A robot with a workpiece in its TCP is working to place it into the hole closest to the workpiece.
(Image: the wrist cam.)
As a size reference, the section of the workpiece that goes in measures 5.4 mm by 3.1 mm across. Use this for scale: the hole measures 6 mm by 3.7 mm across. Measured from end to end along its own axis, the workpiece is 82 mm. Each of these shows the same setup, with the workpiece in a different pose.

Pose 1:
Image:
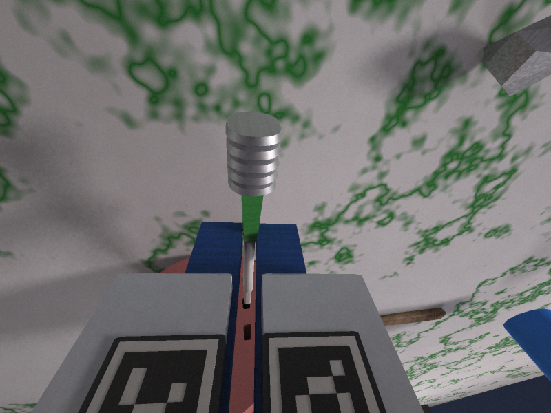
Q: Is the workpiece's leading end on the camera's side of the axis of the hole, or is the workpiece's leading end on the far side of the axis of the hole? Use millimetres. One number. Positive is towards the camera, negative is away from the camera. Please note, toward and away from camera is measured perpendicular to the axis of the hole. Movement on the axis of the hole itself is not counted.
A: 3
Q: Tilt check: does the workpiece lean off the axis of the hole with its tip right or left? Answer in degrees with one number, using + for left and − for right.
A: 0

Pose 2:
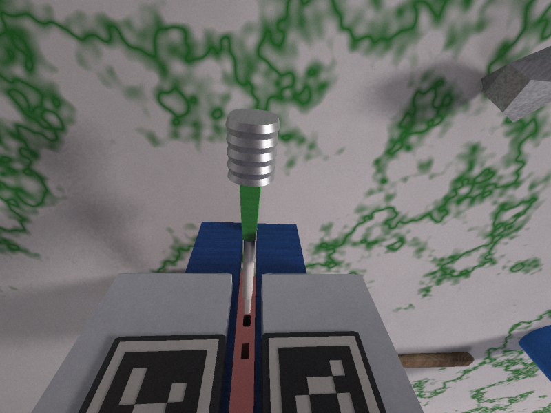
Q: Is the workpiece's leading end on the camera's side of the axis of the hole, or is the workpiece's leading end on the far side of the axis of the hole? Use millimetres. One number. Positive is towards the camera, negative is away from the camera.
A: 3
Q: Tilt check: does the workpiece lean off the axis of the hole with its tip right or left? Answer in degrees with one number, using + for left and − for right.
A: 0
